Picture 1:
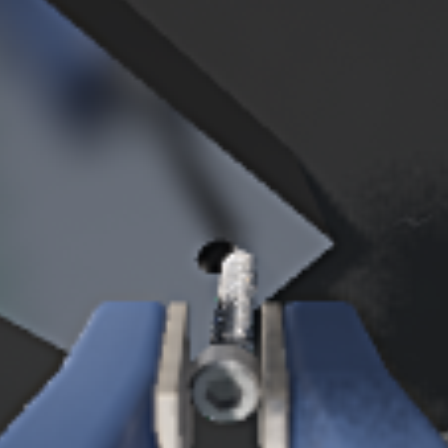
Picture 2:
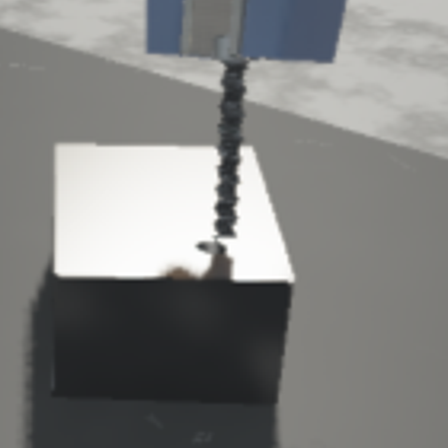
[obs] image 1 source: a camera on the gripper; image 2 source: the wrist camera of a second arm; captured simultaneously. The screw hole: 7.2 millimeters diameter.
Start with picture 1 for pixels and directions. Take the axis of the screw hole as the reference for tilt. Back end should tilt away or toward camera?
away
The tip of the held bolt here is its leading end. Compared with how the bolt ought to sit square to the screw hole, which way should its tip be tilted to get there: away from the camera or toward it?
Toward it
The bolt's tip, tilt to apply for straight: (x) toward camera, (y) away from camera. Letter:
x
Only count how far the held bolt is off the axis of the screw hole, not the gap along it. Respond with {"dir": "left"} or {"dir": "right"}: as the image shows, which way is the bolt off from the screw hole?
{"dir": "right"}
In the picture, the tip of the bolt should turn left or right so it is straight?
left
